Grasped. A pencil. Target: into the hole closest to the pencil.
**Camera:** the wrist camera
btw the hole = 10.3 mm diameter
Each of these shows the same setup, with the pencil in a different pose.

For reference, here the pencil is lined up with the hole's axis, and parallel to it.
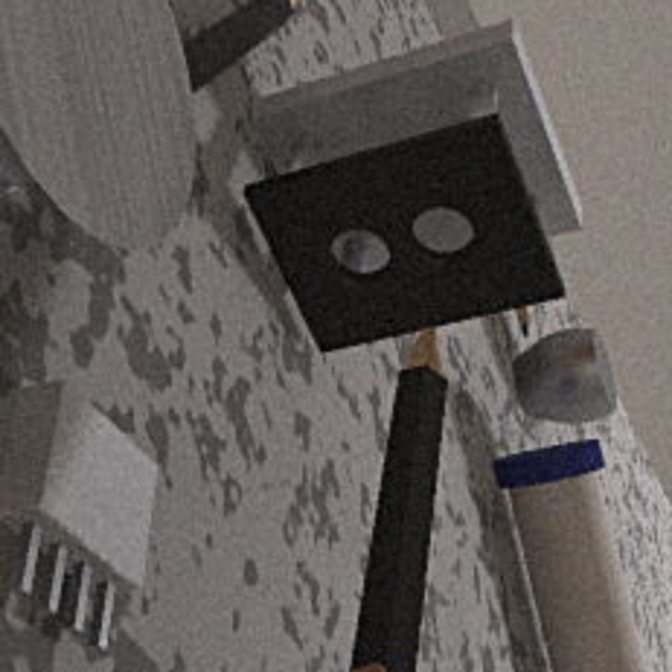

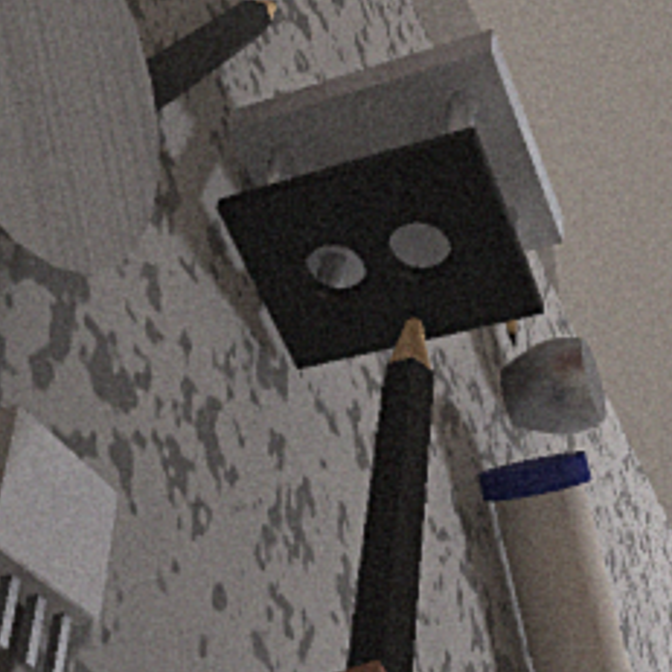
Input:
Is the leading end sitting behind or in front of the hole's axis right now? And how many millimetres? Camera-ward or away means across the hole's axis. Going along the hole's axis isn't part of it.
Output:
In front, 1 mm
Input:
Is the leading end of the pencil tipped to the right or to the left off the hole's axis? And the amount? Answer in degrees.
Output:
Left, 2 deg
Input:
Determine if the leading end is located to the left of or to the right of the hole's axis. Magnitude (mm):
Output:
Right, 1 mm
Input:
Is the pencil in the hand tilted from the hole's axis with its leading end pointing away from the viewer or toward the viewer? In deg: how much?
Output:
Toward, 1 deg
